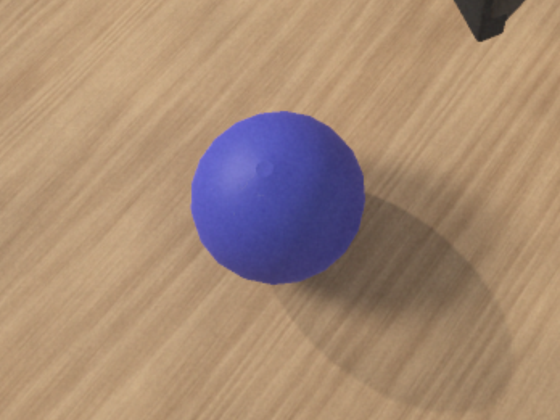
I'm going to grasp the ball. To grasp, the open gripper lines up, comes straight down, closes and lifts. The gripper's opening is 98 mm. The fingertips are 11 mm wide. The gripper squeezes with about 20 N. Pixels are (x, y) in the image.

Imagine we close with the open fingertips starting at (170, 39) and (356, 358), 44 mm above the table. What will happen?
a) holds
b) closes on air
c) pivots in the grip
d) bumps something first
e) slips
e
